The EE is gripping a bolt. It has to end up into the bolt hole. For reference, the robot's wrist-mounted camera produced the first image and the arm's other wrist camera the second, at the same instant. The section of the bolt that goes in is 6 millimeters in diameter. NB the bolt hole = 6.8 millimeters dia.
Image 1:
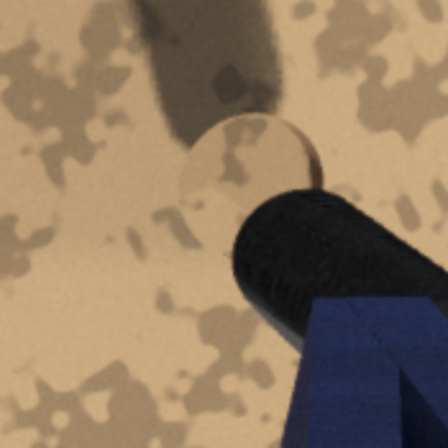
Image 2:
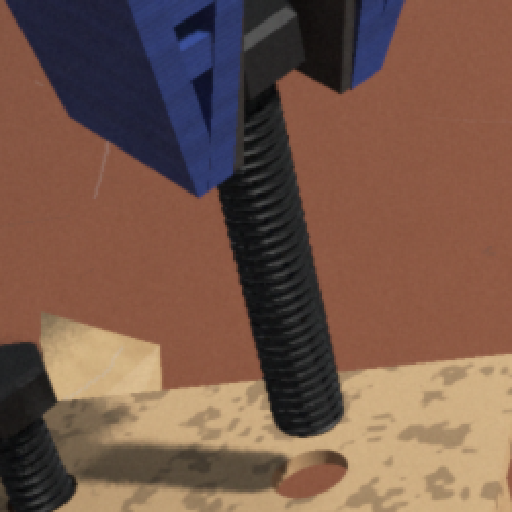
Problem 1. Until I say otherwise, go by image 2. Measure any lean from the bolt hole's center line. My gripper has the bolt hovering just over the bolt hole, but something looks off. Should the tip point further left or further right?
Further right.

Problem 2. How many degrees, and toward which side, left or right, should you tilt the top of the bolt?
3 degrees, left

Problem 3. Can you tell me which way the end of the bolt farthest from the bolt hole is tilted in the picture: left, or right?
Right

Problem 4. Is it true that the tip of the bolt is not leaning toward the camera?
Yes

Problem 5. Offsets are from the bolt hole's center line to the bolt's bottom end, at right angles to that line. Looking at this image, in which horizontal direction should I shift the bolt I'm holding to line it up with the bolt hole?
To the left.

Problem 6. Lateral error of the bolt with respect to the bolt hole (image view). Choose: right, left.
Right

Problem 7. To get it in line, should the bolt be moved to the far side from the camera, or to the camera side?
To the far side from the camera, 2.0 mm.
